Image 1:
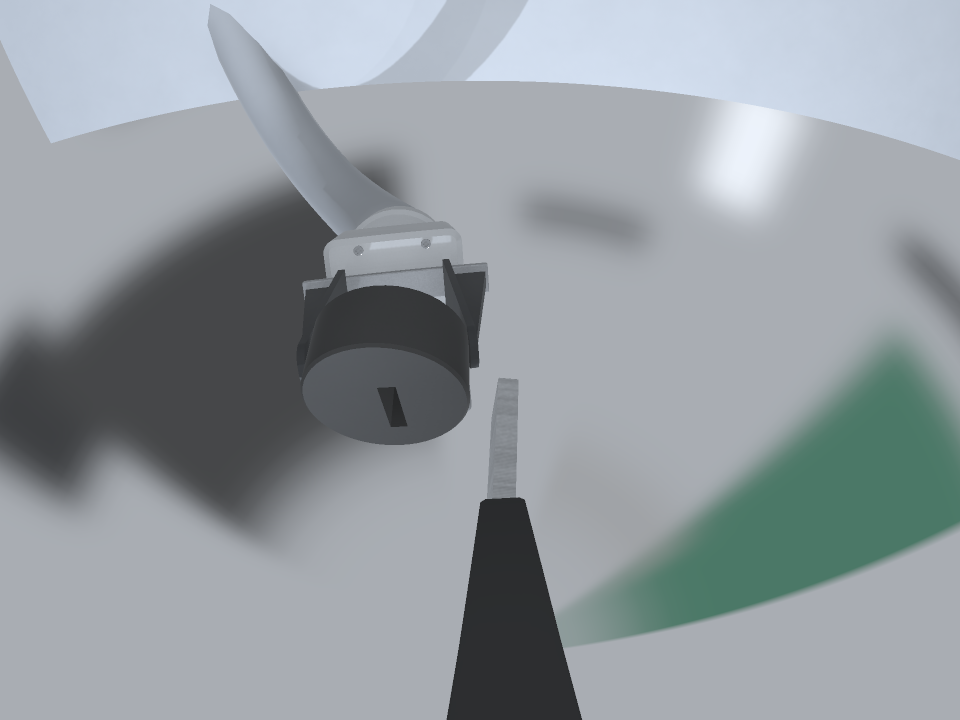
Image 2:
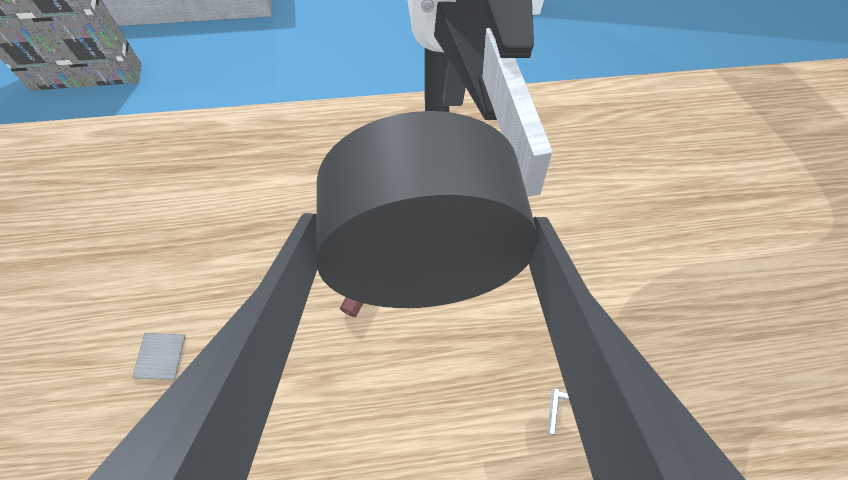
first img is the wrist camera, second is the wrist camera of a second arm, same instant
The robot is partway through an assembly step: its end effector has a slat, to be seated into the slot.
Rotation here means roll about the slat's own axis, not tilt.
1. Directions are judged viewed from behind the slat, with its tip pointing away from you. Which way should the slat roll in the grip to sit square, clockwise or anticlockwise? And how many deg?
anticlockwise, 7.4 degrees

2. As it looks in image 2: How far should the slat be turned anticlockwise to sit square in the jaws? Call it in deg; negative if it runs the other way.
-7.4
